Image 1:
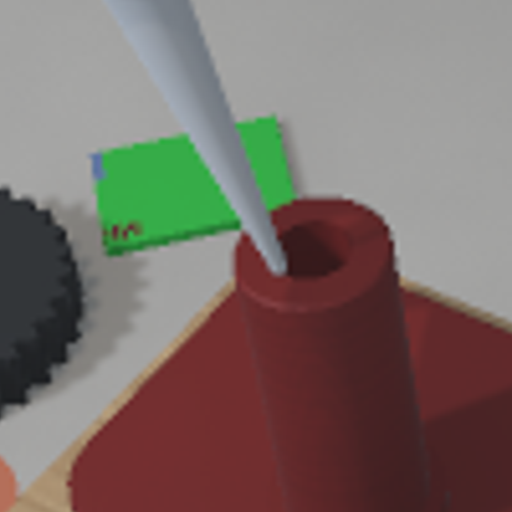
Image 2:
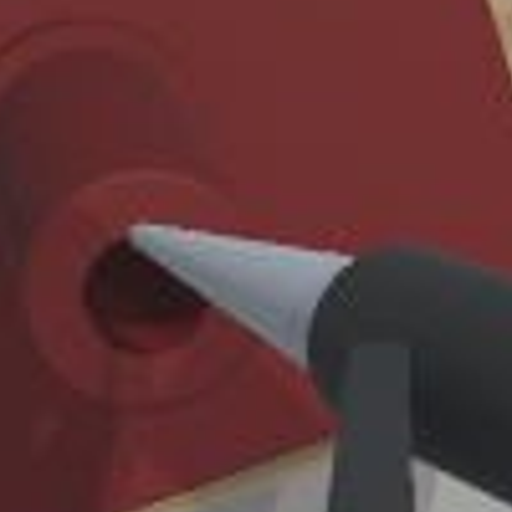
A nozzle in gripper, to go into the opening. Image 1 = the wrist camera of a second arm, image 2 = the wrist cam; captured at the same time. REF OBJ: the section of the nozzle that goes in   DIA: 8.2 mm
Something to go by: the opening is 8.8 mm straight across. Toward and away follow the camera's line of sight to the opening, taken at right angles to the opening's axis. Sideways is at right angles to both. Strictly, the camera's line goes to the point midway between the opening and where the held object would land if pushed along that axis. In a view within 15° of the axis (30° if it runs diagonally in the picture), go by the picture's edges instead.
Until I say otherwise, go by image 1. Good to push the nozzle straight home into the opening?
Not yet. Swing the nozzle's tail end 12 degrees right and 10 degrees to the near side, pivoting on its tip. Move the nozzle 3.7 mm right and 2.3 mm to the far side. Then slide it straight in.
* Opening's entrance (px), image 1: [312, 249]
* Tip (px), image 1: [280, 269]
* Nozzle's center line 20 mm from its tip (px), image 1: [208, 121]
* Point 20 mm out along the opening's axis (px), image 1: [286, 110]
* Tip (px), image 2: [140, 235]
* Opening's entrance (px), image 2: [146, 294]
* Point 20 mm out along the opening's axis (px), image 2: [184, 388]
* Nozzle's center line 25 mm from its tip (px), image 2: [287, 295]
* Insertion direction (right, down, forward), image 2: [-0.19, -0.34, 0.92]
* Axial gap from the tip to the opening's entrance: 0.4 mm
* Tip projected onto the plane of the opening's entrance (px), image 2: [140, 233]
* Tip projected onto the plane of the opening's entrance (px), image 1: [280, 271]
